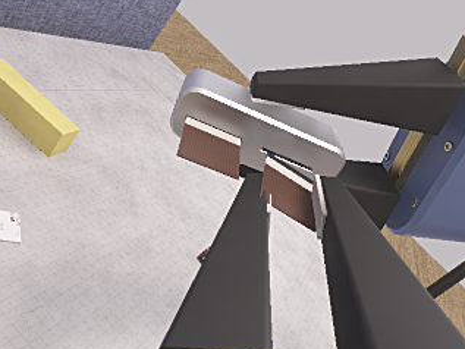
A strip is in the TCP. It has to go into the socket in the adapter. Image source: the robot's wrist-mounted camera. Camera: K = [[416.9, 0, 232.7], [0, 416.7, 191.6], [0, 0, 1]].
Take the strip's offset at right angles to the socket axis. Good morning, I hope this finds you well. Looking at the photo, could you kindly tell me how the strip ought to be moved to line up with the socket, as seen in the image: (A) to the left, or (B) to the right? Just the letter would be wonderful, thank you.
A

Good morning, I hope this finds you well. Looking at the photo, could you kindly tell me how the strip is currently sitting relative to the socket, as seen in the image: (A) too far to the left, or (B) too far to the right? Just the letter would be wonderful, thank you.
B

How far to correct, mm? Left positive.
1 mm

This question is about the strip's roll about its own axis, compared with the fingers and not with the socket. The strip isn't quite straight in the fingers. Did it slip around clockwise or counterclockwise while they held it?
It slipped around clockwise, 31 degrees.

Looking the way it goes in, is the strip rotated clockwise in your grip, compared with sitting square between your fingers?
Yes

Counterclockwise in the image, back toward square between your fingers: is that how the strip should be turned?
Yes

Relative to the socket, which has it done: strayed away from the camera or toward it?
toward

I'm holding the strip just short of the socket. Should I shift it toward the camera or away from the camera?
I should shift it away from the camera.

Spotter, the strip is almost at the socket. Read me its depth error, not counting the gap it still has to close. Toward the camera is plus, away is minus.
+2 mm

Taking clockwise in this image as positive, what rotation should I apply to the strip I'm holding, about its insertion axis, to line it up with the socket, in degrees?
-7°

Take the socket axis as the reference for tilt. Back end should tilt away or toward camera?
away

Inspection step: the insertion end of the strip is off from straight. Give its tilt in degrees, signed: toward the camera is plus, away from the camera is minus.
-4°

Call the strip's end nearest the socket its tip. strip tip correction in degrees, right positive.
-6
